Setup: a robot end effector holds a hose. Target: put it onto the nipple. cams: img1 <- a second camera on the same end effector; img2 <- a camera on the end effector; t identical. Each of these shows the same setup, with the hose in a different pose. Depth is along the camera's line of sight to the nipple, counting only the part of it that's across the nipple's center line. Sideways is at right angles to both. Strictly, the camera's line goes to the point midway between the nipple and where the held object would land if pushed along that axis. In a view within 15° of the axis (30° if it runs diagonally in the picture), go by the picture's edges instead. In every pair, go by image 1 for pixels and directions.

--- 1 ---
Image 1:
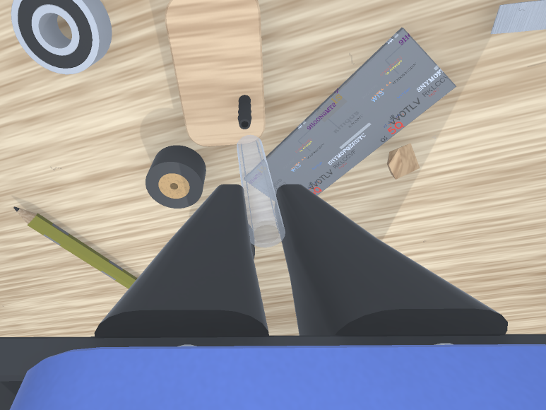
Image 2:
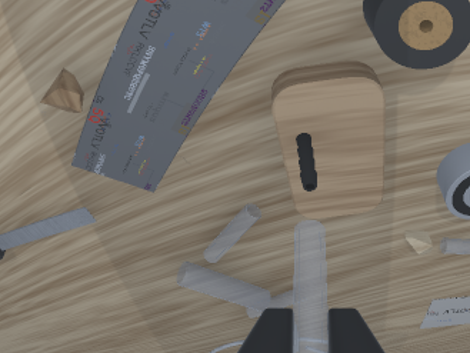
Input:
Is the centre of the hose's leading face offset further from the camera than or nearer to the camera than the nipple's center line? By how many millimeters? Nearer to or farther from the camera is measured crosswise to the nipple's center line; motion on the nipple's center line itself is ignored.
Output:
0.1 mm nearer
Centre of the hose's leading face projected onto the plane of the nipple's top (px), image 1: (248, 124)
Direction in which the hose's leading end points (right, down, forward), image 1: [-0.01, -0.55, 0.84]

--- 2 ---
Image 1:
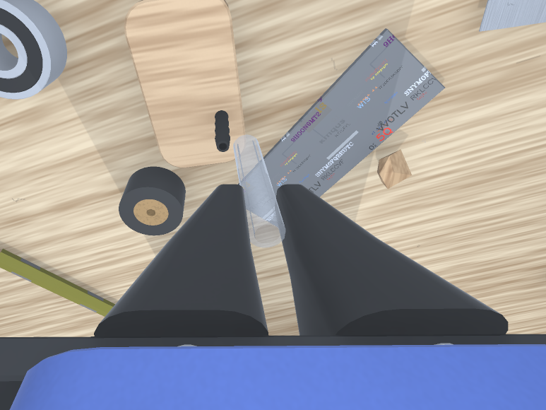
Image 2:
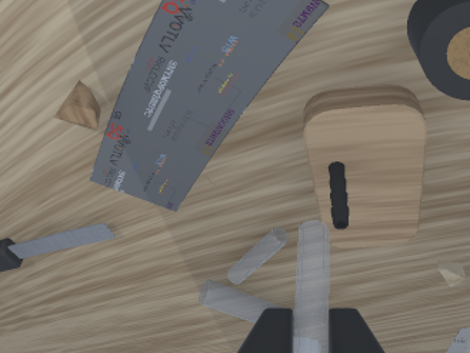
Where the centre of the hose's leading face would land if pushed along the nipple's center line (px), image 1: (245, 144)
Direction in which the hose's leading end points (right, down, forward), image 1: [-0.05, -0.55, 0.84]

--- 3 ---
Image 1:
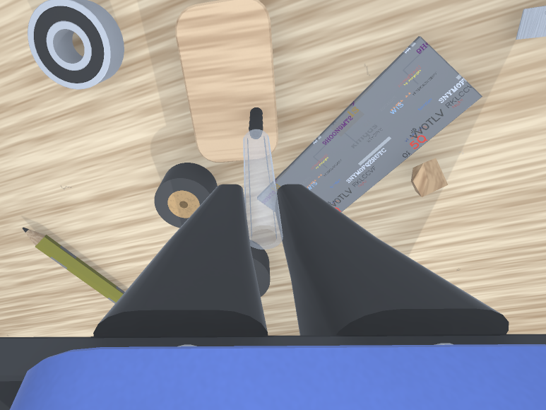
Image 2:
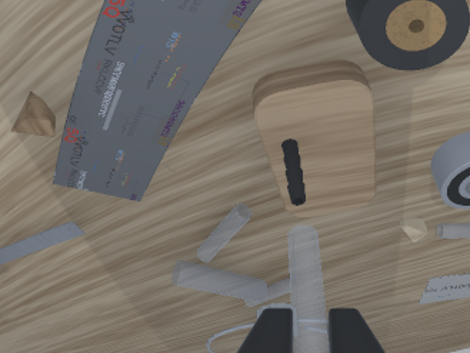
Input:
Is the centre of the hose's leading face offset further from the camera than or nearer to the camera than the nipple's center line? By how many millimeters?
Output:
2.2 mm nearer
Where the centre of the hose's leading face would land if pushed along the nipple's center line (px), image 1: (256, 128)
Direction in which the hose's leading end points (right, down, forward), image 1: [0.05, -0.61, 0.79]

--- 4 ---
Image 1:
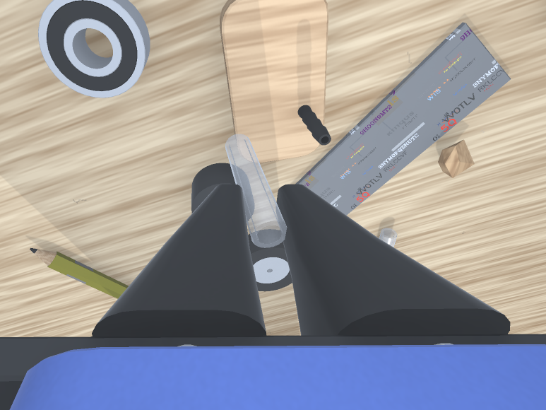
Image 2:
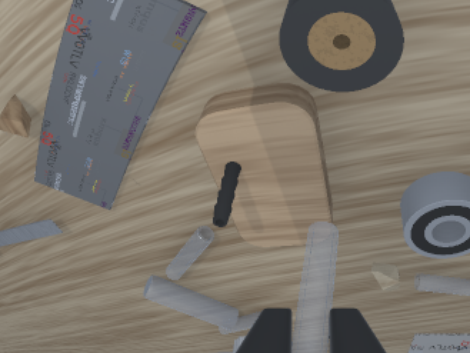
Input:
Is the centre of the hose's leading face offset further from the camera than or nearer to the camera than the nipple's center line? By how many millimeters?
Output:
16.5 mm nearer
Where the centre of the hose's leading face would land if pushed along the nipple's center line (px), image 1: (237, 141)
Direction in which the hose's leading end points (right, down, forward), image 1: [-0.13, -0.56, 0.82]

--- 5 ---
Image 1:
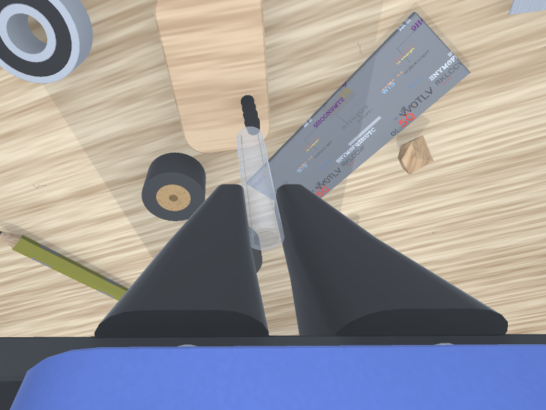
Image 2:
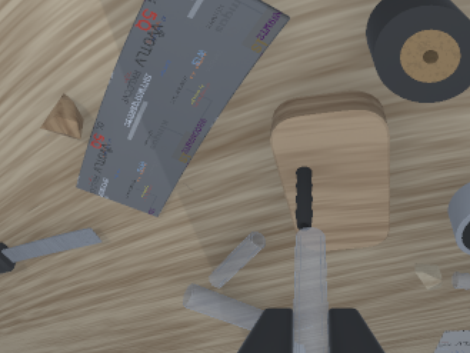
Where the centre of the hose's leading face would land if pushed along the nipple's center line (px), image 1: (248, 130)
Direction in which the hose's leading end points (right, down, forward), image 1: [-0.02, -0.65, 0.76]
